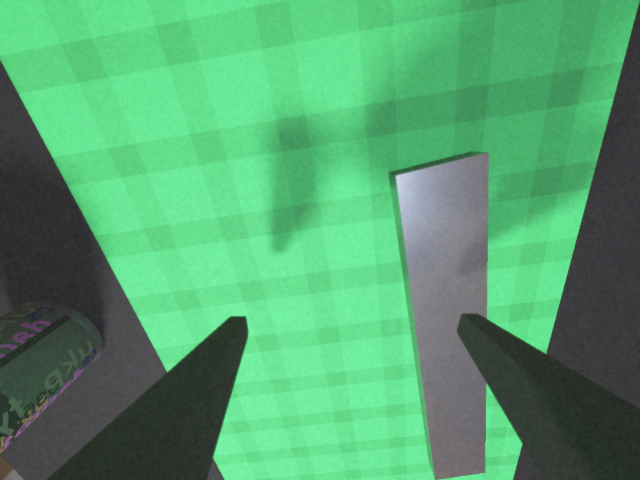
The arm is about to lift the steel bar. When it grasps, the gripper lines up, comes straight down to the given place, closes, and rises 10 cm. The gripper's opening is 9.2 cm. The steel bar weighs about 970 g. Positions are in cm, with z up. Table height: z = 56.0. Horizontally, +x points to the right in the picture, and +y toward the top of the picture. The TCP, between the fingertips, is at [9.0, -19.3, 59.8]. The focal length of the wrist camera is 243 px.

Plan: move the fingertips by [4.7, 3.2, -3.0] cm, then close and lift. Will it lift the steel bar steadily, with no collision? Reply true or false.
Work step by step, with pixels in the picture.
Open fingertips: [349, 231] and [533, 230]
Their height above the table: 0.8 cm
Way in: clear.
The fingers overlap it by 0.5 cm from their tips.
Width at the pads: 4.3 cm
Once gripped, the pads press on it about 15° from head-on.
Weight: about 970 g
Center of mass: [448, 359], 9.1 cm horizontally from the middle of where it's gripped
That's more twist than the pads can resist.
Answer: false

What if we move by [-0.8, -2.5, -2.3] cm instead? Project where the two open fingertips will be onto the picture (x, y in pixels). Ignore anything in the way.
[249, 331] and [413, 330]

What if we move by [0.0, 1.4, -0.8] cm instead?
[248, 286] and [456, 284]

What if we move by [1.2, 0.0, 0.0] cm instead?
[274, 324] and [485, 322]

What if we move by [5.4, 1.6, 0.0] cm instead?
[374, 293] and [596, 291]

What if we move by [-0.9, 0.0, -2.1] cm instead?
[241, 296] and [420, 294]

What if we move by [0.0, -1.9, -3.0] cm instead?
[265, 313] and [423, 312]

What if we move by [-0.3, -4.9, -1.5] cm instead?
[258, 374] and [420, 372]
